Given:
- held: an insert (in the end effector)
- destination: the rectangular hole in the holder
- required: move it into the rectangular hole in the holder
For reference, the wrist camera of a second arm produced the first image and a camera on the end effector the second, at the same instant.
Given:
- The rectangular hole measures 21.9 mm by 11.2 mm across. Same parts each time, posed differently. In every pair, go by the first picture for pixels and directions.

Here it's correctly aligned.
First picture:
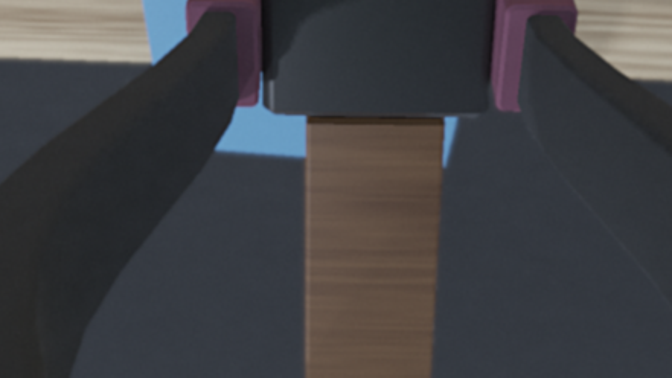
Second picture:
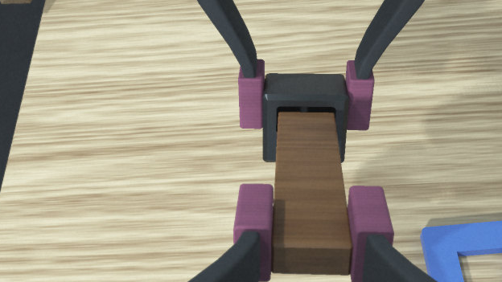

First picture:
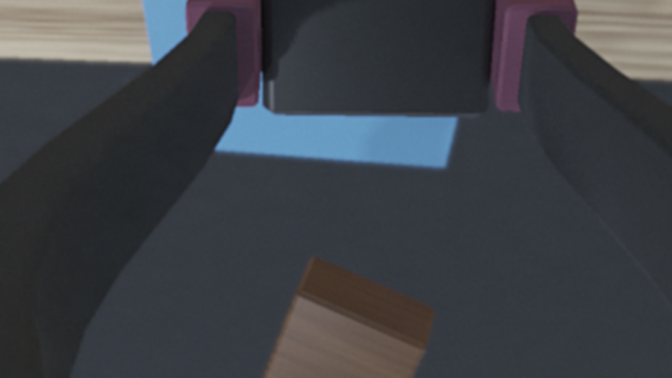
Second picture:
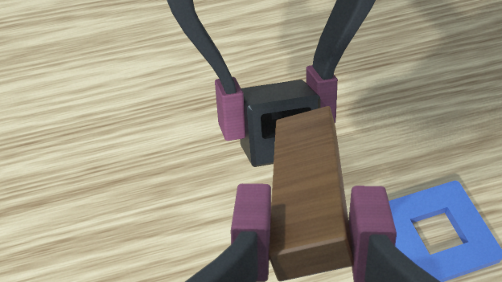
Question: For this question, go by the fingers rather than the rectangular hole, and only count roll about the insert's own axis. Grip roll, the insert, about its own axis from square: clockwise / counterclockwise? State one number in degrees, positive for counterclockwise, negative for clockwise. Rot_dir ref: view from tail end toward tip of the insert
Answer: 17
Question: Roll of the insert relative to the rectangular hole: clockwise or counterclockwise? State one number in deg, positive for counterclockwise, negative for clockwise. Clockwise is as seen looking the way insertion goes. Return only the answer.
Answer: 14
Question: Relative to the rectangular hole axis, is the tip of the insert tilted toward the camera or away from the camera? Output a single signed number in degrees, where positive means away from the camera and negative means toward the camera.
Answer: -1
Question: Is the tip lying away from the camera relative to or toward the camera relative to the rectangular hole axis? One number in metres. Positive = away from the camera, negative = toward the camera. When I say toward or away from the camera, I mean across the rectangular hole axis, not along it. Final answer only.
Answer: -0.0110
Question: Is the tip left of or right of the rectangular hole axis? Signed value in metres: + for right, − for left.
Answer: -0.0002

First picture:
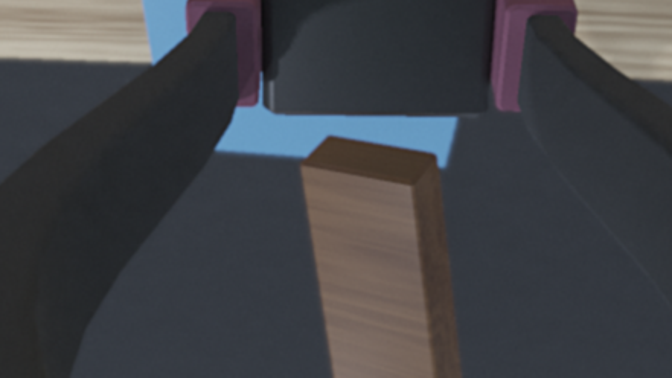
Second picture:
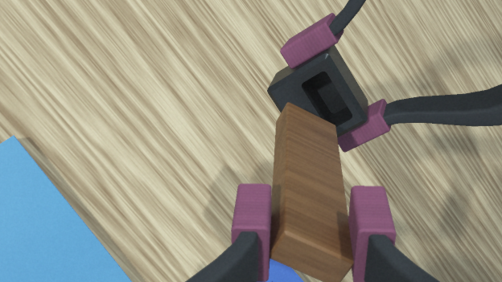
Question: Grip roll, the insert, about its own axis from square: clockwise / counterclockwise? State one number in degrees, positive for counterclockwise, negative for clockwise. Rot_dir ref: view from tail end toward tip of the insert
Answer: -27
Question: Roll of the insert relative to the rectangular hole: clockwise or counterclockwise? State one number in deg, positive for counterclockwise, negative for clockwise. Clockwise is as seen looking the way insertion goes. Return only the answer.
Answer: 29
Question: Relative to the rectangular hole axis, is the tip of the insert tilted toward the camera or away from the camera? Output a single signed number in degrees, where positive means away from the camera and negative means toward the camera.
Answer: 3
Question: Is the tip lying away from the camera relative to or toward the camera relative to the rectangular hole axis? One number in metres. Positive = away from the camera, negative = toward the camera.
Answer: 0.0073
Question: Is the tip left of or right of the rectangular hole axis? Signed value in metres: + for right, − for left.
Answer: -0.0008

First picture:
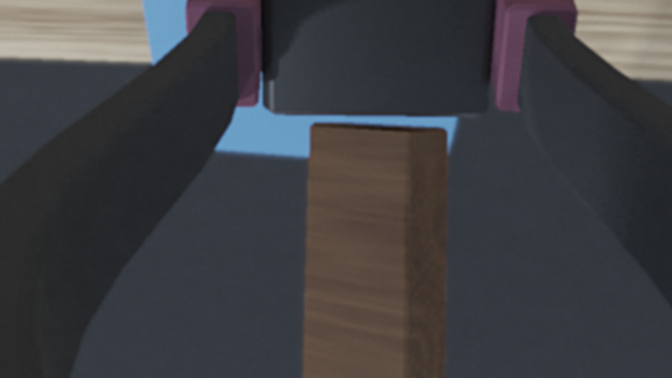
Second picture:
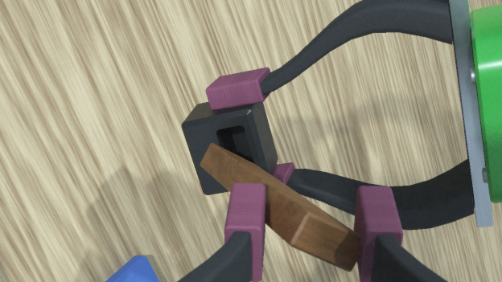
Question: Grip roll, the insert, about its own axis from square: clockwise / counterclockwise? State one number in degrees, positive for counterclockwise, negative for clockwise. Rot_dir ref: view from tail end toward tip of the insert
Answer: -30
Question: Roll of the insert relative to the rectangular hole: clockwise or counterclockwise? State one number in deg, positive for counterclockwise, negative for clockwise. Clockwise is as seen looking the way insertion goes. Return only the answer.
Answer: 44
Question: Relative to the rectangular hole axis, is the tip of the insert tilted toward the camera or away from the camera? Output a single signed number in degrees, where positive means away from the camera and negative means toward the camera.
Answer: 31
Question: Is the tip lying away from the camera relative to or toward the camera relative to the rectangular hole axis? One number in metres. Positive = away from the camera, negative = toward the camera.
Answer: 0.0023
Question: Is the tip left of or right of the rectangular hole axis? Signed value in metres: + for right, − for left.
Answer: 0.0005

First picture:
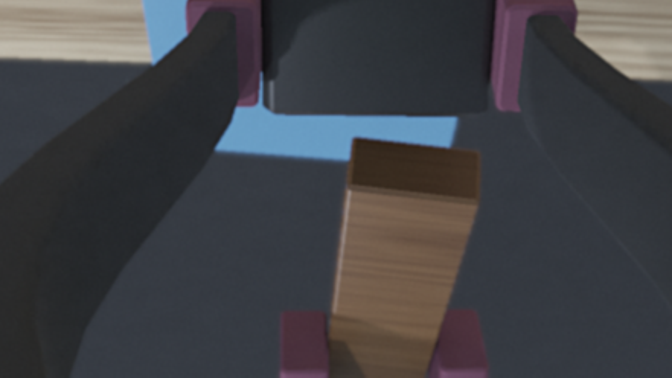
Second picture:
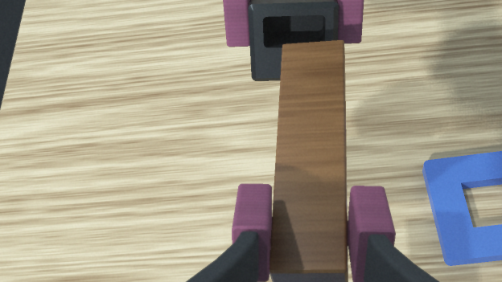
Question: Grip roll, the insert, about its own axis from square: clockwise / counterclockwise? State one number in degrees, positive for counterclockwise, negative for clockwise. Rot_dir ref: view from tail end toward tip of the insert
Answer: 7
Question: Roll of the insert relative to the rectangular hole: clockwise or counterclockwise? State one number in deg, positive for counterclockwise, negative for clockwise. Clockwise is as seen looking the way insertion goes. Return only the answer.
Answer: 5
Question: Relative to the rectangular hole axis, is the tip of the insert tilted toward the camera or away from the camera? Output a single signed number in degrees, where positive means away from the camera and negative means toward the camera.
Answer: -27
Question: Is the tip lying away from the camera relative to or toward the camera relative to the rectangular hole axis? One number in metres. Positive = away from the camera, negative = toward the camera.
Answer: 0.0027
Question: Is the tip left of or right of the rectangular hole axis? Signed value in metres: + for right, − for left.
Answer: 0.0064
